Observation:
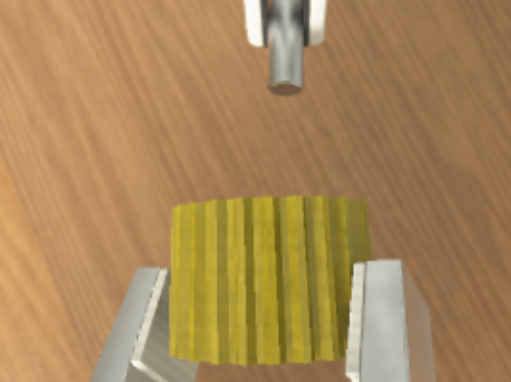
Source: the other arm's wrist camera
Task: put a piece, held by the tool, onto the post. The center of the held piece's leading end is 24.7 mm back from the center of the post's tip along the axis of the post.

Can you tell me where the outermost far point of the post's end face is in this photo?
x=285, y=95
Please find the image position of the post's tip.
x=285, y=90
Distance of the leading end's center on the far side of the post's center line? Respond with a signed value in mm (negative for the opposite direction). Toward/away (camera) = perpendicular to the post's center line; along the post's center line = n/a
-6.4
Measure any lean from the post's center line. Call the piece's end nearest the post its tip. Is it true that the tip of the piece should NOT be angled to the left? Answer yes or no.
yes
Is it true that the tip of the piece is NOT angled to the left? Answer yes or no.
no
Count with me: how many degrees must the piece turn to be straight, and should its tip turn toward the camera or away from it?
5 degrees, away from the camera.
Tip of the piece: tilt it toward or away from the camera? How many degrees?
Away, 5°
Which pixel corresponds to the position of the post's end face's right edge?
x=301, y=90
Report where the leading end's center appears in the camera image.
x=269, y=206
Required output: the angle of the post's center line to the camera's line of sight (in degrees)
69
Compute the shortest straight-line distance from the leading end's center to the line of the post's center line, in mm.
7.1
